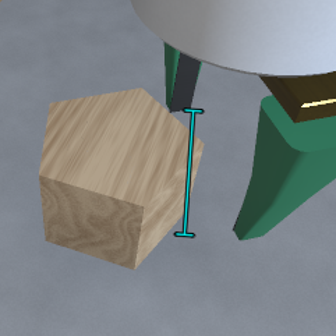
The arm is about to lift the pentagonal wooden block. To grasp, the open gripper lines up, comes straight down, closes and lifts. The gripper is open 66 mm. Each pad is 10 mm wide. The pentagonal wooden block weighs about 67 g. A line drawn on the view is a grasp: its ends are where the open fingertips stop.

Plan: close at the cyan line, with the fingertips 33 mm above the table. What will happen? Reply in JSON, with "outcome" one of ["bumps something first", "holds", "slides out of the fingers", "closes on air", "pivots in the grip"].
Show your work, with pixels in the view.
Open fingertips: [184, 234] and [193, 110]
Way in: clear.
The fingers overlap it by 9 mm from their tips.
They meet a corner or a slope.
That's too steep for friction to hold.
Answer: {"outcome": "slides out of the fingers"}
